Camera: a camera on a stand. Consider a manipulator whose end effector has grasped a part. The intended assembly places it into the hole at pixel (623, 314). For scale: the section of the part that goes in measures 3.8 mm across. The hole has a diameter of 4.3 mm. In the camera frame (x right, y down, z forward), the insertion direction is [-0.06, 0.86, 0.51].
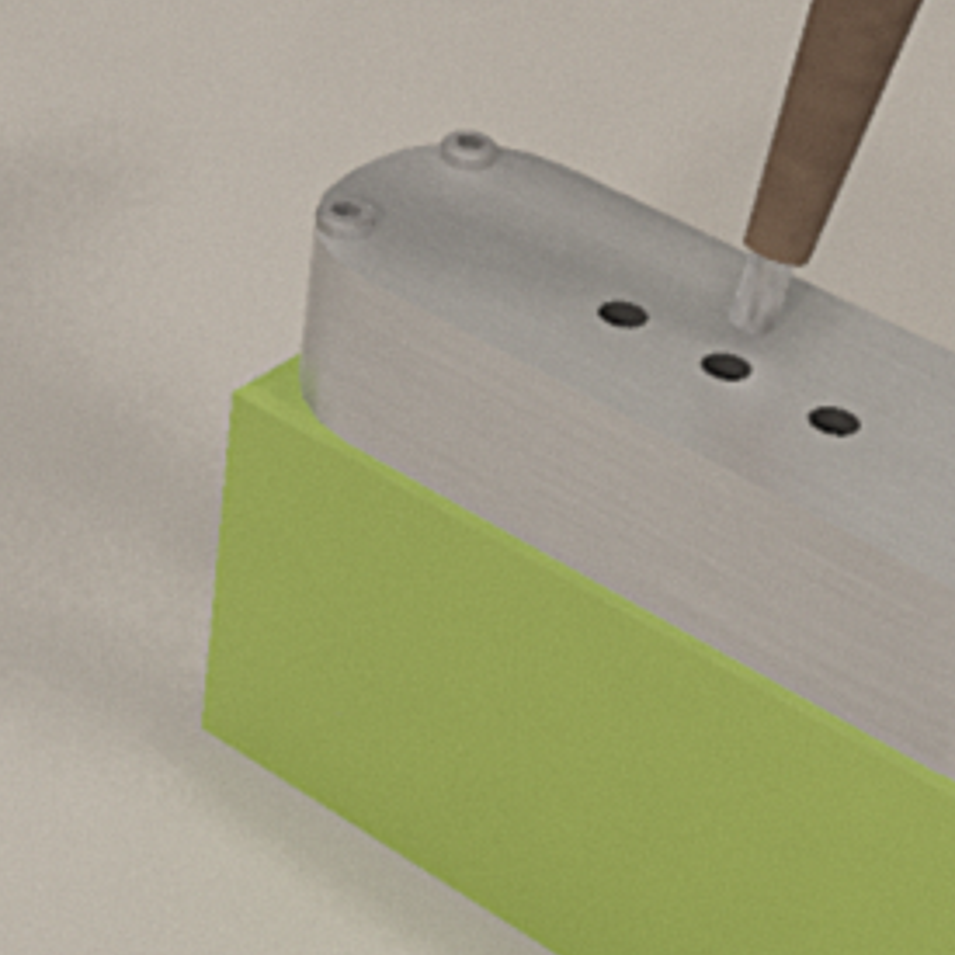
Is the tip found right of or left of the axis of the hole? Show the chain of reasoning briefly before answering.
Tip at (749, 324), hole at (623, 314)
Gap along the axis ≈ 0.6 mm
Pushed straight in, it lands at (748, 330)
Its miss has a component of 126.5 px right
Scale that way ≈ 12.04 px/mm
Offset = 126.5 / 12.04 = 10.5 mm
=> Right

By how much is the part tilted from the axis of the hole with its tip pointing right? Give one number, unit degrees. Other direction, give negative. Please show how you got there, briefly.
Tip at (749, 324)
20 mm back along its center line: (827, 108)
If it were straight, that would be at (787, 118)
The difference has a component of 38.8 px right
At about 12.48 px/mm, that's 38.8 / 12.48 = 3.1 mm
Its rear end leans asin(3.1 / 20) = 9° that way, so its tip points left
=> -9

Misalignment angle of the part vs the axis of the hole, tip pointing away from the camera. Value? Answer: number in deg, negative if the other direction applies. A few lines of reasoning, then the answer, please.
If it were straight, the part would be seen about 58° from end-on
It's seen about 70° from end-on
Its rear end leans 70 - 58 = 12° away from the camera, so its tip points toward the camera
=> -12
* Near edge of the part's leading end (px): (749, 332)
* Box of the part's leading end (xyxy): [728, 313, 771, 335]
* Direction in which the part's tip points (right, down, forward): [-0.26, 0.90, 0.35]
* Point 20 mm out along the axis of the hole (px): (655, 109)
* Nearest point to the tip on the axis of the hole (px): (623, 308)
